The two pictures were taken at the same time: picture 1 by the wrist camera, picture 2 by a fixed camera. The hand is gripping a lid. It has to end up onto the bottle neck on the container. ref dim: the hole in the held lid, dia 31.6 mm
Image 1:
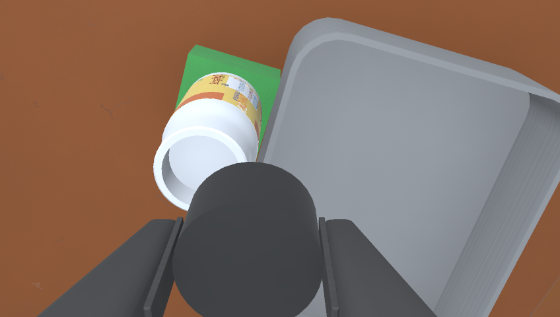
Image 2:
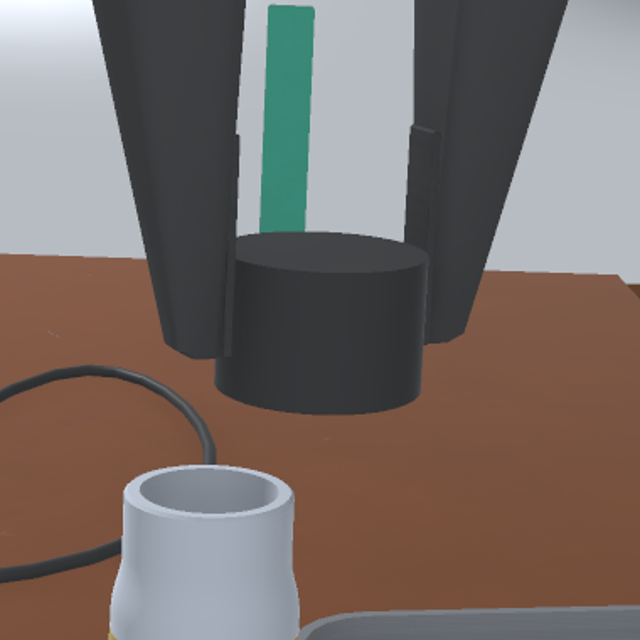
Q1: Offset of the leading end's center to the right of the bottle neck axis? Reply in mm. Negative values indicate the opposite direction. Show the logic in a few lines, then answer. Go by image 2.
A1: Leading end at (317, 386), bottle neck at (209, 490)
Gap along the axis ≈ 19.3 mm
Pushed straight on, it lands at (312, 491)
Its miss has a component of 103.1 px to the right
Scale that way ≈ 5.66 px/mm
Offset = 103.1 / 5.66 = 18.2 mm
Answer: +18.2
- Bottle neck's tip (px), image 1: (200, 172)
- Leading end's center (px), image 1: (252, 220)
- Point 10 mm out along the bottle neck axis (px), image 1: (196, 186)
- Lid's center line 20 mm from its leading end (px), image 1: (248, 259)
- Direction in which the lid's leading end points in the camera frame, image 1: [0.00, -0.37, 0.93]
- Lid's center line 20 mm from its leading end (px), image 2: (322, 275)
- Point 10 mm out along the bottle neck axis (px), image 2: (211, 435)
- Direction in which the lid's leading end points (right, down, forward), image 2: [-0.05, 0.98, 0.19]
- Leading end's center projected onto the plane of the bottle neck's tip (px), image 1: (255, 190)
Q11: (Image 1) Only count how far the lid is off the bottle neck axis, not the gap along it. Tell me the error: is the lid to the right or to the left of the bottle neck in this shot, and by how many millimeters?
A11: To the right, 18.1 millimeters
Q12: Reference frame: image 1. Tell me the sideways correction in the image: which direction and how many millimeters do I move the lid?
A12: Left, 18.1 mm
